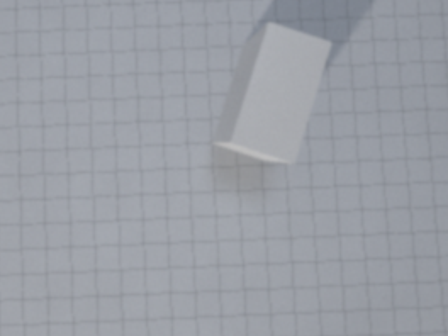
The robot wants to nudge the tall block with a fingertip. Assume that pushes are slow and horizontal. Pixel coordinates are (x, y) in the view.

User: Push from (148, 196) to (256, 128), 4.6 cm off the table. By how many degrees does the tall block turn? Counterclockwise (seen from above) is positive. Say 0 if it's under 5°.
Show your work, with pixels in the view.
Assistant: In the view, it goes mostly right.
The center of mass is at (265, 97). Projected to the push's height, it's at (270, 95).
The push's line passes below the center of mass.
Pushing right, below the center of mass, turns it counterclockwise.
Answer: 17
